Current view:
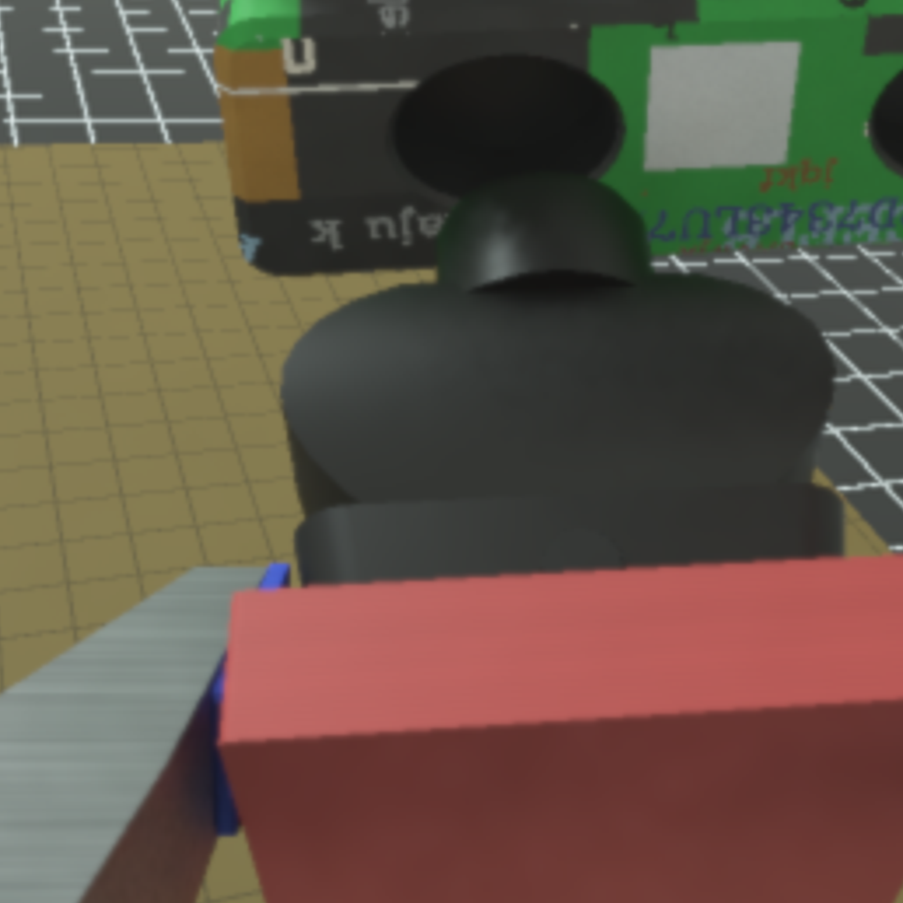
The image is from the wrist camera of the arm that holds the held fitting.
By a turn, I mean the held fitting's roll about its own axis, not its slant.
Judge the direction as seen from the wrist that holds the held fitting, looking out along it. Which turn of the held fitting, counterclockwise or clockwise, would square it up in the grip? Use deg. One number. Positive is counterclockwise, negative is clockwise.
1.2
